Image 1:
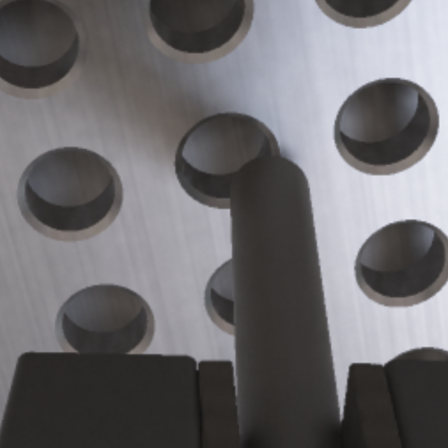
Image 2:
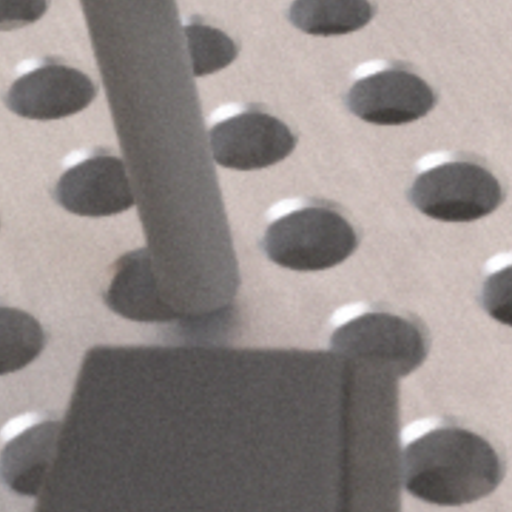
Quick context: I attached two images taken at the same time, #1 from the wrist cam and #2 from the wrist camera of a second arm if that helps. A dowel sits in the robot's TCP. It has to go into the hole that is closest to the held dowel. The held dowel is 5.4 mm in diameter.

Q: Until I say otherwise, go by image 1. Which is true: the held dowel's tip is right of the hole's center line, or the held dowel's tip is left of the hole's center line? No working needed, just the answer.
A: right
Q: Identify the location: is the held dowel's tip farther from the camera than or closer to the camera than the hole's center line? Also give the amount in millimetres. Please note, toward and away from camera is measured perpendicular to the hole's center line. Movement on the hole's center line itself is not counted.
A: farther, 2.6 mm
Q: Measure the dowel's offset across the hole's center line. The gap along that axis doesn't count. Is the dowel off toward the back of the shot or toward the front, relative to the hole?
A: Toward the back
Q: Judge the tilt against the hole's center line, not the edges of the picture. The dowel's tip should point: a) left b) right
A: a
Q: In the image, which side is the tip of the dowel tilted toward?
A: Right
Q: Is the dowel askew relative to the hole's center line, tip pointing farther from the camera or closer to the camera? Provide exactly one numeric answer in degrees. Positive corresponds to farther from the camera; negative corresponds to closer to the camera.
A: 3
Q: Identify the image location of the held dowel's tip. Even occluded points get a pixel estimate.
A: (269, 187)
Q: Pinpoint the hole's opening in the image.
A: (227, 161)
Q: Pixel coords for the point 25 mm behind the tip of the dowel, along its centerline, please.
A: (286, 386)
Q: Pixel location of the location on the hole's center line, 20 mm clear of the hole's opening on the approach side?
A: (266, 315)
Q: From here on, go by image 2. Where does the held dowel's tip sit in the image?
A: (202, 292)
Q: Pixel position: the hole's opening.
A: (155, 283)
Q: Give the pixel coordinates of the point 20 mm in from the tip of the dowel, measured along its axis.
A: (142, 56)
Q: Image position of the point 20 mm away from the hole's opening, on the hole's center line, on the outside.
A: (123, 47)
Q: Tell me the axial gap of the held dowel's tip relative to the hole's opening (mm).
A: 0.3 mm
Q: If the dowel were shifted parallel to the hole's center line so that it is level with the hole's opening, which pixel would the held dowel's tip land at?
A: (202, 295)
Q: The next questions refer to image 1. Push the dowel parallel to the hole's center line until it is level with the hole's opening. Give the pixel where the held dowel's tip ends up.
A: (268, 184)
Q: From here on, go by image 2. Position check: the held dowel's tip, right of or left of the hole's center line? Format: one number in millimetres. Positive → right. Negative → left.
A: 3.0
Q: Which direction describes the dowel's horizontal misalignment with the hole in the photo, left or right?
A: Right
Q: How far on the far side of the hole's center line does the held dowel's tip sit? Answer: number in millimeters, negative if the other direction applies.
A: -1.7
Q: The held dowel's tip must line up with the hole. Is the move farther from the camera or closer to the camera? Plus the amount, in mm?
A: farther, 1.7 mm
